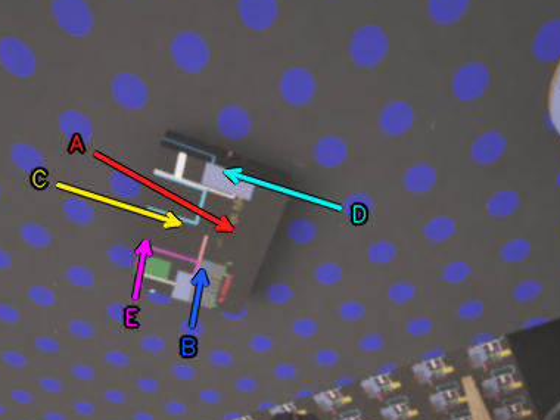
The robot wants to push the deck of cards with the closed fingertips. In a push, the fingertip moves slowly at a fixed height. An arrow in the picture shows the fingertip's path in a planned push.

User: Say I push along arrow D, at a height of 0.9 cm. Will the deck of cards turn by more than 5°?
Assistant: Yes
